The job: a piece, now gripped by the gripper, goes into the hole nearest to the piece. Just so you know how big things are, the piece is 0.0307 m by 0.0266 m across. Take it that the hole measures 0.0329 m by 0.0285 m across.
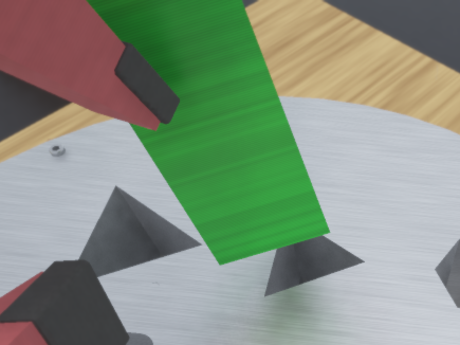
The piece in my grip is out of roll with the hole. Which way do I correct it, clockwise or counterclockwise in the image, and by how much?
Counterclockwise, by 12°.

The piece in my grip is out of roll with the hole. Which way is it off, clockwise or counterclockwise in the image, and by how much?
Clockwise, by 12°.

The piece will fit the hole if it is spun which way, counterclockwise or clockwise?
counterclockwise

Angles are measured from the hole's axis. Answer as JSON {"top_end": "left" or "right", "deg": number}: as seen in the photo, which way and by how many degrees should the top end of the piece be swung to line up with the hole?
{"top_end": "right", "deg": 10}

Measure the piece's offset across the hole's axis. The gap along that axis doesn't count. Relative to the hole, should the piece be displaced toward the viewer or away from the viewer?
Away from the viewer

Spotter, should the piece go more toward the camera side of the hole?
No

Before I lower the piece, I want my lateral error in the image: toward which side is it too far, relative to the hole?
The left.

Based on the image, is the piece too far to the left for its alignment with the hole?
Yes

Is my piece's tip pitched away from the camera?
No.

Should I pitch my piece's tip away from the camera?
Yes.
